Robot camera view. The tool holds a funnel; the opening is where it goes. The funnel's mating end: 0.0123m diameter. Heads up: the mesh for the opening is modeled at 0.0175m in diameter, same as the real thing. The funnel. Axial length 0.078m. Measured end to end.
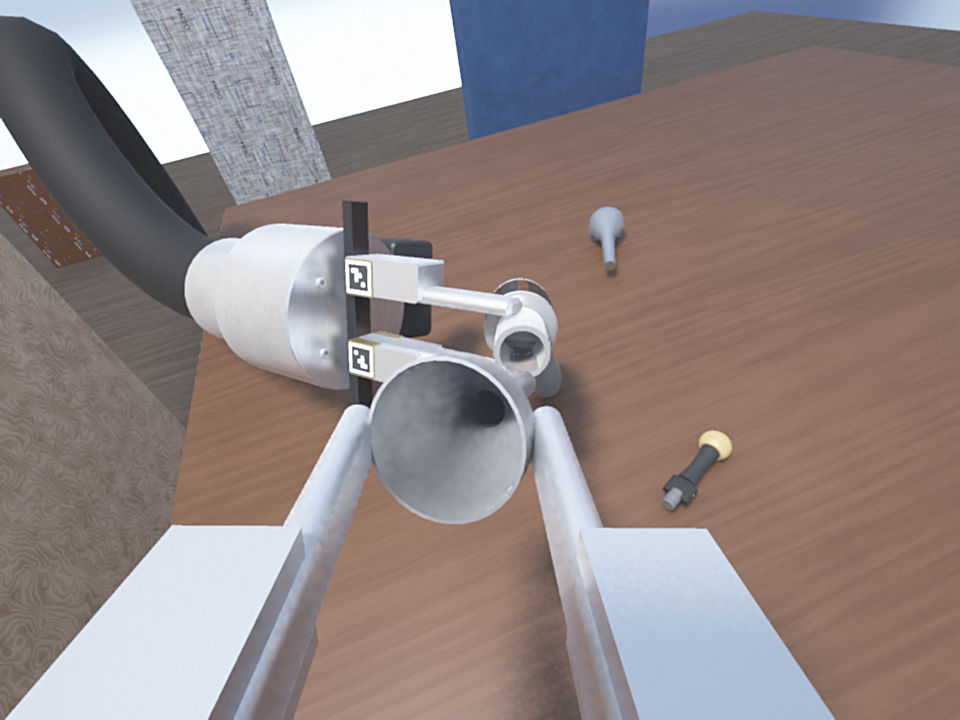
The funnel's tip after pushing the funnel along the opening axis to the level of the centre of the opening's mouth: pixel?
(522, 374)
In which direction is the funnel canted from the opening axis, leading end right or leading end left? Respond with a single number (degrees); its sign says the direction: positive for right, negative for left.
13
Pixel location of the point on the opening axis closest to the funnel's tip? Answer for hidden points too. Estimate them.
(522, 361)
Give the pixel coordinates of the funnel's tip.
(522, 383)
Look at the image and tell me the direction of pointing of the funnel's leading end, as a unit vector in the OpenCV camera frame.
[0.31, -0.09, 0.95]
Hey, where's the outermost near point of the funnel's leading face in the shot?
(522, 369)
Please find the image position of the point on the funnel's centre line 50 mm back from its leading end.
(482, 412)
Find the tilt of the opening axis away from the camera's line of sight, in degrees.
17°
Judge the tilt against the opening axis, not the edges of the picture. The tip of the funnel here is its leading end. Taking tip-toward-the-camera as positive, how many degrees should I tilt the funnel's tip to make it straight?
12 degrees
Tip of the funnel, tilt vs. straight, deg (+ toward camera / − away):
-12°
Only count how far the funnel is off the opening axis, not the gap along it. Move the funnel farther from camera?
No
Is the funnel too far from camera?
Yes
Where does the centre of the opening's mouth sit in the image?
(522, 352)
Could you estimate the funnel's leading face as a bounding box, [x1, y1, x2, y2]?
[509, 369, 535, 396]
